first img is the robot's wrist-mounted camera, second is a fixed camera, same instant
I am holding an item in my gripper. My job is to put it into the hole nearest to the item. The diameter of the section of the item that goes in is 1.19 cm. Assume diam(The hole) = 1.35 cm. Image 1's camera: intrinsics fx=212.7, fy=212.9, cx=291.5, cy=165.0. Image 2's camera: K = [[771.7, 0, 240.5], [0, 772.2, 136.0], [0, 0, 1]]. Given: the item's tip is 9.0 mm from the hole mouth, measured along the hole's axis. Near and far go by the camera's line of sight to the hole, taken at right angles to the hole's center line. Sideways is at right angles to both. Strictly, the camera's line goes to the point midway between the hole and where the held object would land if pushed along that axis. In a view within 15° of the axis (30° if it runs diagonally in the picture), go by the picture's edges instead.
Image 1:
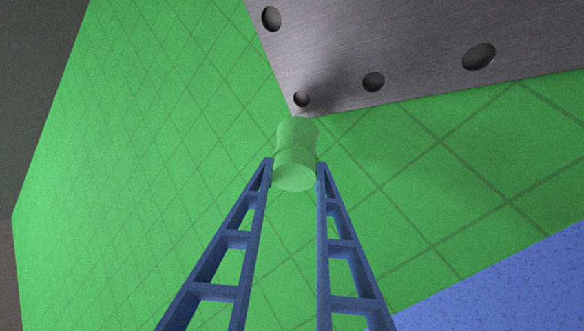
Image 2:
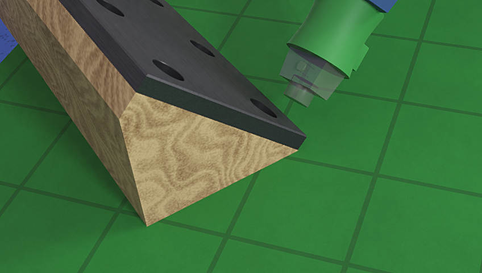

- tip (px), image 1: (299, 117)
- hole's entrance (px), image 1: (301, 99)
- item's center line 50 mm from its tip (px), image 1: (294, 165)
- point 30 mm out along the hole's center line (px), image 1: (288, 120)
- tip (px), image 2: (295, 100)
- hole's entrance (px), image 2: (263, 108)
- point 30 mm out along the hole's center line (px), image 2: (304, 48)
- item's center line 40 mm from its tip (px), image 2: (342, 18)
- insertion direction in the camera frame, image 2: [-0.54, 0.80, 0.24]
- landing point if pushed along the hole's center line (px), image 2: (283, 118)
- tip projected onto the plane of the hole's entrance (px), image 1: (302, 111)
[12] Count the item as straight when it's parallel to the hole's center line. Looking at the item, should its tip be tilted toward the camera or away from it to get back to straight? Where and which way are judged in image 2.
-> away
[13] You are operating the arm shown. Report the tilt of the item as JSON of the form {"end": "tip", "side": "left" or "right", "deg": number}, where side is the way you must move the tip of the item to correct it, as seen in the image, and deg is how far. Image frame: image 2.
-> {"end": "tip", "side": "left", "deg": 5}
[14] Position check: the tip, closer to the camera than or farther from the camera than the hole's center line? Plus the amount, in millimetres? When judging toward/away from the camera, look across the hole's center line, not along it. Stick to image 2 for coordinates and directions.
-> farther, 5.7 mm
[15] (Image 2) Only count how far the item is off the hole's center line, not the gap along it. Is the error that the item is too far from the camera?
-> Yes
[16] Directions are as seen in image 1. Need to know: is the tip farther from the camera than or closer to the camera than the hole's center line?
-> farther
